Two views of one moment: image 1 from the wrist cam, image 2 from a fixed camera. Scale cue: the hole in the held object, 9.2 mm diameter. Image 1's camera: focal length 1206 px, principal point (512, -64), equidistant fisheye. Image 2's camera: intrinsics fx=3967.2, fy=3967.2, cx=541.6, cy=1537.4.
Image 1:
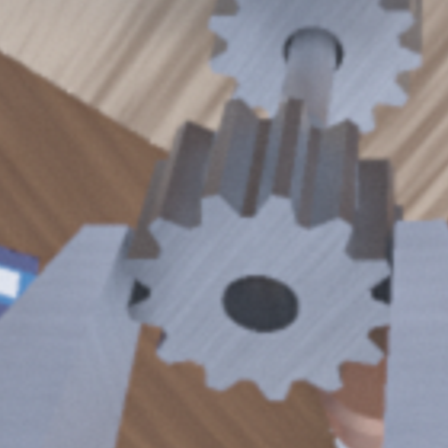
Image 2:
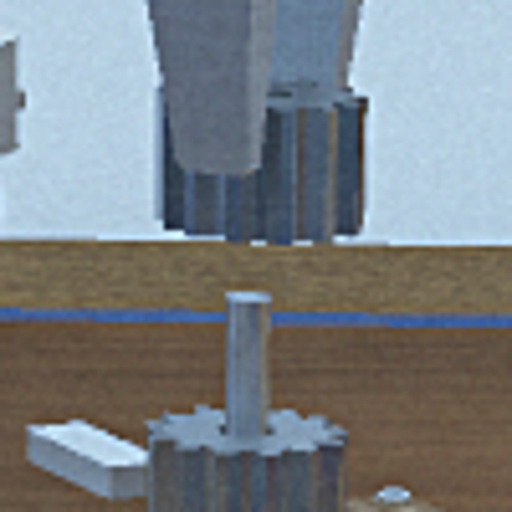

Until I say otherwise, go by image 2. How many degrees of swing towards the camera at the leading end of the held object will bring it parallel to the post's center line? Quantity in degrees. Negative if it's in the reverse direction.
-0.4
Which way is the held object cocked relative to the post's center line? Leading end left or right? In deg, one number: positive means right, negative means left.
-0.1
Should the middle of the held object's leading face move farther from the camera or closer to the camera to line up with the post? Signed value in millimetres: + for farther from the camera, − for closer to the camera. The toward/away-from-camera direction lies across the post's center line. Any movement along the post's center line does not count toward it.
3
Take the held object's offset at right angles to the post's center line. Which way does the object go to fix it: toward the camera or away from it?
Away from the camera, 3 mm.
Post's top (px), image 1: (300, 132)
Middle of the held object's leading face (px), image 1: (276, 201)
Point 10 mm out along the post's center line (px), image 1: (293, 175)
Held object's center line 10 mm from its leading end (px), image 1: (268, 251)
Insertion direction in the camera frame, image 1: [-0.06, -0.42, 0.90]
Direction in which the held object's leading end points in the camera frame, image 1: [-0.06, -0.42, 0.90]
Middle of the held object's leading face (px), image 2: (260, 225)
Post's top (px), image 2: (248, 297)
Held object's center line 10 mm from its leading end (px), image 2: (261, 158)
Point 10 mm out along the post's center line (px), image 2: (248, 232)
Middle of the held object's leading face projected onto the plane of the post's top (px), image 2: (259, 301)
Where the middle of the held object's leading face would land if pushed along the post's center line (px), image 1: (285, 149)
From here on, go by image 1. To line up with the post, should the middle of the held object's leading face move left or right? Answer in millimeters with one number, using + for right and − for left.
2
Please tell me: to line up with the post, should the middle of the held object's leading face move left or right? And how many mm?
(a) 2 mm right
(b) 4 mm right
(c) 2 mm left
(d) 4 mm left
a
